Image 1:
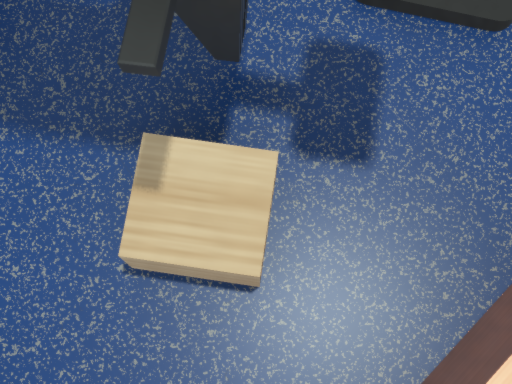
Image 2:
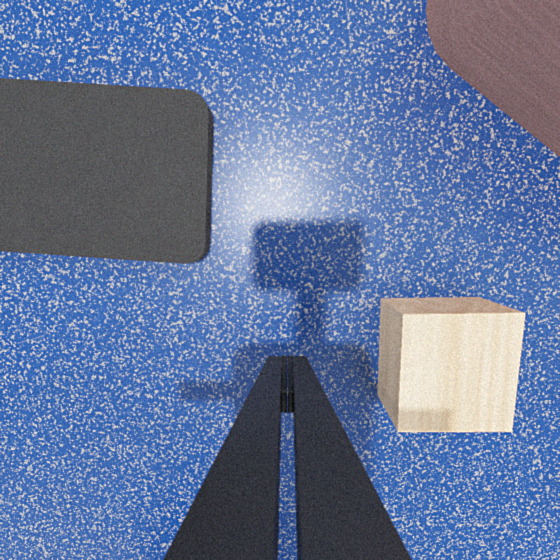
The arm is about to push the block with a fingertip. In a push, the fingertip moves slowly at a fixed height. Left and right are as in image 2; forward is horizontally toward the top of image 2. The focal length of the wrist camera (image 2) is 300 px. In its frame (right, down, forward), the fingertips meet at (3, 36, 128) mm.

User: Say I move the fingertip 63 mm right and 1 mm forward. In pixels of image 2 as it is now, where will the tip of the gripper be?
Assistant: (437, 362)

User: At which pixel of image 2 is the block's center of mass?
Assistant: (441, 359)

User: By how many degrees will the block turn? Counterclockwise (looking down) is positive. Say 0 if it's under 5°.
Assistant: 0

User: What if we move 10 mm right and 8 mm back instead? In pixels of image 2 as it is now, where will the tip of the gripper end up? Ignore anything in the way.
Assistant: (310, 382)
